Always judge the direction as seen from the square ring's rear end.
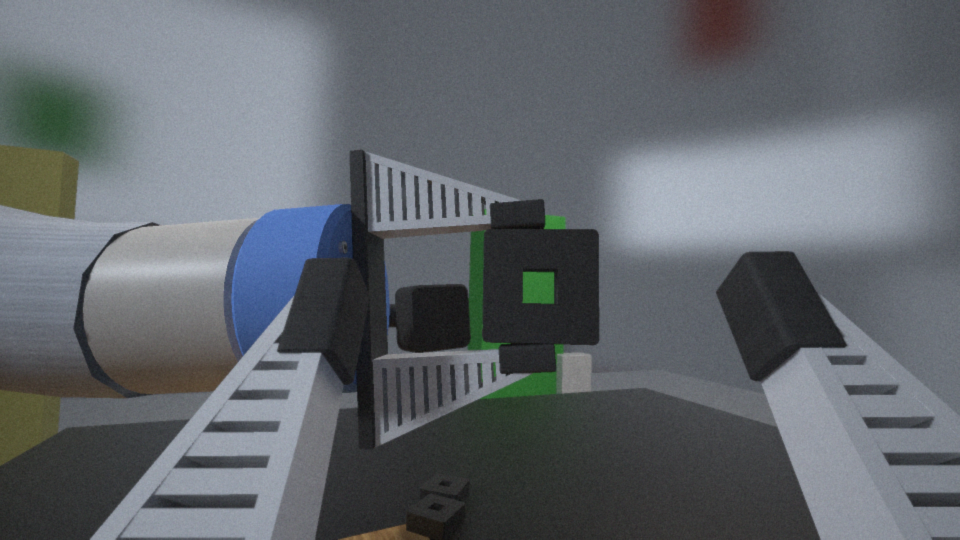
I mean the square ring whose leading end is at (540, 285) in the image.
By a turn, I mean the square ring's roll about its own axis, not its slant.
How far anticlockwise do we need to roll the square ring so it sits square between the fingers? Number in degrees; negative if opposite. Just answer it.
-4
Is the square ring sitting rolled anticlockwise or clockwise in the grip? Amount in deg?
anticlockwise, 4°
